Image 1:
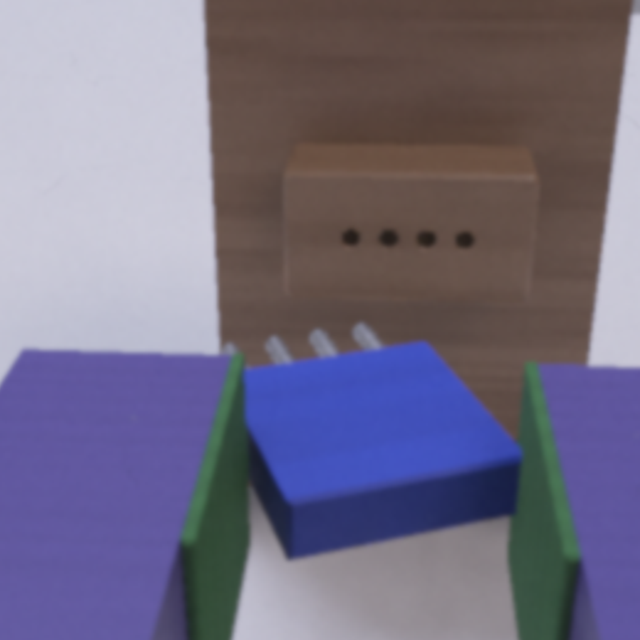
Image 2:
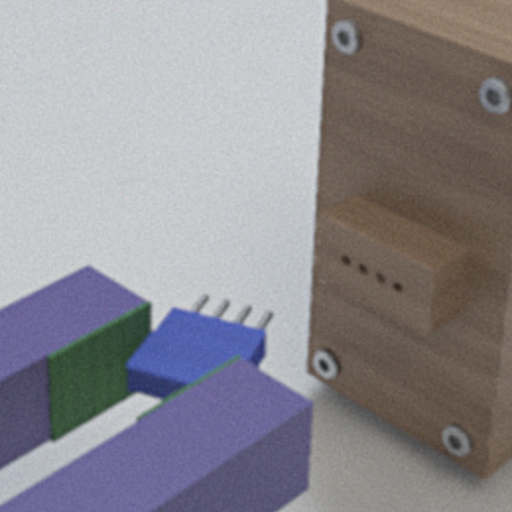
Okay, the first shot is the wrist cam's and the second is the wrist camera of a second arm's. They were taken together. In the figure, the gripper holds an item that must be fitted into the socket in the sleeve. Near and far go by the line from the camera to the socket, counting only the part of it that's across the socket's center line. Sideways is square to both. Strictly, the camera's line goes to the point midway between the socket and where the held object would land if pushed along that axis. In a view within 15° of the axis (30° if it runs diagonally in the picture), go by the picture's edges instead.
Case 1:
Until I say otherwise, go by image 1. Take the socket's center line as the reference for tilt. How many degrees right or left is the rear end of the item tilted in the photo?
22° right.

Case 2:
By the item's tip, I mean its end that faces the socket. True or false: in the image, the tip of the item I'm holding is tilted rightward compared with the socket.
False
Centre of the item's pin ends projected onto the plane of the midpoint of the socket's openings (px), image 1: (315, 236)
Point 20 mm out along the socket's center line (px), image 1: (409, 338)
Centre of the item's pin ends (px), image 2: (237, 305)
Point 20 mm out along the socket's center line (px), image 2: (285, 326)
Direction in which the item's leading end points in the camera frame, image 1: [-0.29, -0.44, 0.85]
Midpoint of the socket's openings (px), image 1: (408, 239)
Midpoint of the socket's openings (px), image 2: (370, 274)
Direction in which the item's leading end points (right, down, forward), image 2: [0.38, -0.39, 0.84]
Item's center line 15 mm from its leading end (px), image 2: (197, 361)
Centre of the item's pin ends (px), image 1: (296, 341)
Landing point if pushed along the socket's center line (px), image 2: (329, 252)
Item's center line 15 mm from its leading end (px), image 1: (364, 443)

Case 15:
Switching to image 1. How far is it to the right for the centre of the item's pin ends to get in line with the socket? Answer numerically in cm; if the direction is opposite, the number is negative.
0.9
